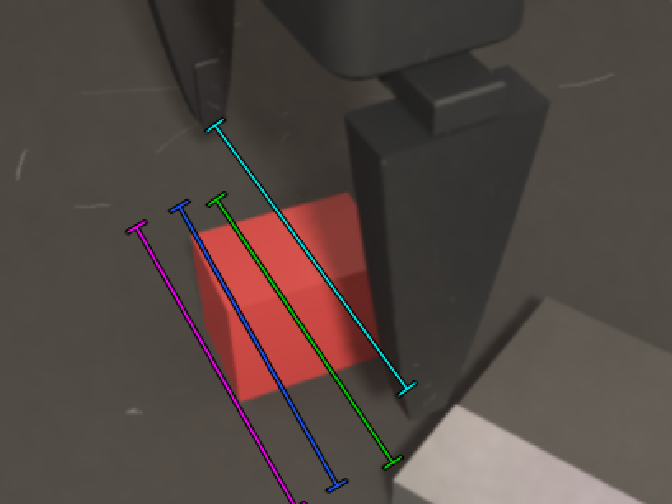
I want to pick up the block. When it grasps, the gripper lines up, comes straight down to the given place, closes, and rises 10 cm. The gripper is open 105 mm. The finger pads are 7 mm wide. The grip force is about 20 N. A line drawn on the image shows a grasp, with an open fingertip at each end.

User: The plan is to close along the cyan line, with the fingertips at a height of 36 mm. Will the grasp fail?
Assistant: Yes.
